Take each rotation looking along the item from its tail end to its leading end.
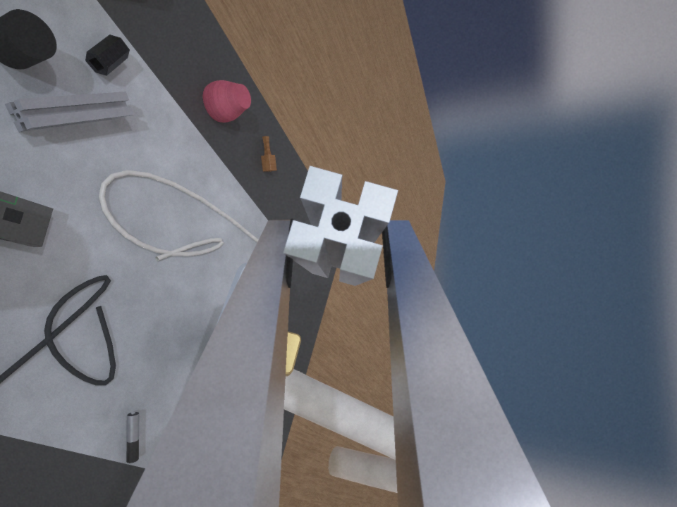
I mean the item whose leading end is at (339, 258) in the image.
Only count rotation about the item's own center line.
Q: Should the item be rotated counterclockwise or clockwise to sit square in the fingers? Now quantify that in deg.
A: Counterclockwise, 16°
